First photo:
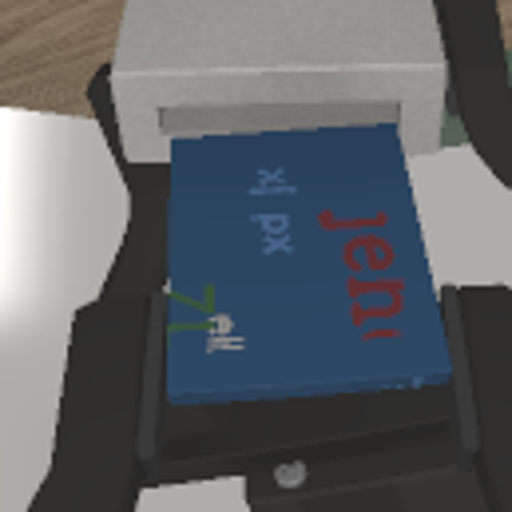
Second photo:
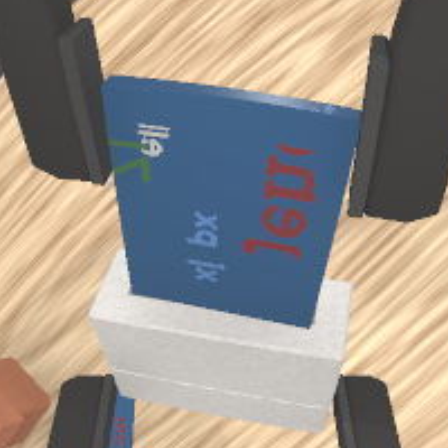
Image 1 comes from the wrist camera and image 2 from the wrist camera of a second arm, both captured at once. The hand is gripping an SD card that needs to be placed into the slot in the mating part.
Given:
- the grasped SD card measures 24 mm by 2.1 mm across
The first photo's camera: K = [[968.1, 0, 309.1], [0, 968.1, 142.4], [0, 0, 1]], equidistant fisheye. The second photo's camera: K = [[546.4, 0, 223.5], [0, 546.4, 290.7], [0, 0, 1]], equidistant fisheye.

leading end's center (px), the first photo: (284, 136)
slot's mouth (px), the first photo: (279, 117)
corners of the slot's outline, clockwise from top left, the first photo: (156, 106), (402, 100), (400, 127), (160, 134)
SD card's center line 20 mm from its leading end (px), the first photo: (299, 281)
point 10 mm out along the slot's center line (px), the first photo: (279, 184)
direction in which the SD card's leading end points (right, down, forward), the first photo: [-0.09, -0.67, 0.74]
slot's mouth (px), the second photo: (221, 298)
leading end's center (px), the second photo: (220, 305)
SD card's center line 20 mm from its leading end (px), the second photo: (225, 191)
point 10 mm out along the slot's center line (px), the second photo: (218, 247)
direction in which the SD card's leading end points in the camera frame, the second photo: [-0.03, 0.62, 0.79]
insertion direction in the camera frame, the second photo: [0.04, 0.62, 0.78]
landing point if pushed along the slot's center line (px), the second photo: (221, 309)
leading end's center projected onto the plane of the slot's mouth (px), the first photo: (284, 130)
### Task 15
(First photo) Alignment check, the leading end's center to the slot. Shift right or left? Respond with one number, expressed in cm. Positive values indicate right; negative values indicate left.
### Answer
0.0
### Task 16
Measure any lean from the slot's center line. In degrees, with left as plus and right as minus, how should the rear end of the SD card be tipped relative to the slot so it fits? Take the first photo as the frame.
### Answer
+4°
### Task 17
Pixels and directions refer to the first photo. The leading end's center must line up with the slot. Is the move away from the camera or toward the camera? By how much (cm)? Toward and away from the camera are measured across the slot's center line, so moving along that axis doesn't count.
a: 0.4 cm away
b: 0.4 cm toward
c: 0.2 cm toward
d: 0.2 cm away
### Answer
c
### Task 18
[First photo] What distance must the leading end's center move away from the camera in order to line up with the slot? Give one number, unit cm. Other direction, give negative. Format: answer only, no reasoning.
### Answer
-0.2
